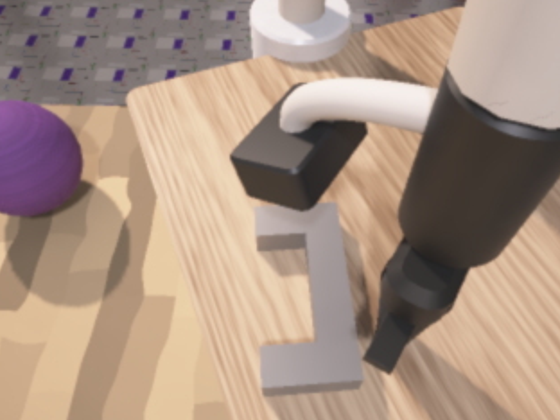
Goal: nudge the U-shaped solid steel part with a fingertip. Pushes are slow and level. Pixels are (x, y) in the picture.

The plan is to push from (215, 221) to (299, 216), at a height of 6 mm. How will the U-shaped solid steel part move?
It slides, and turns clockwise by about 25° (seen from above).
